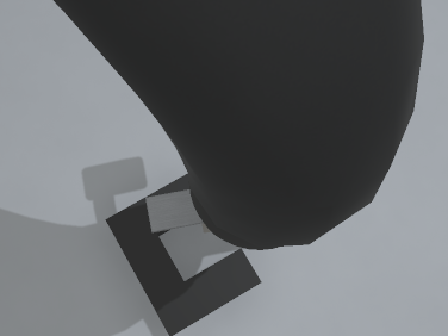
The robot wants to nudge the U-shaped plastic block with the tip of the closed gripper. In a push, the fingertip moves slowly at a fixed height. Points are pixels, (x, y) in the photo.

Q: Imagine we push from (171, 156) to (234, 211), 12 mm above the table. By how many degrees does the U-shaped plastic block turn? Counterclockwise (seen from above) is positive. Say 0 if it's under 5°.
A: -38
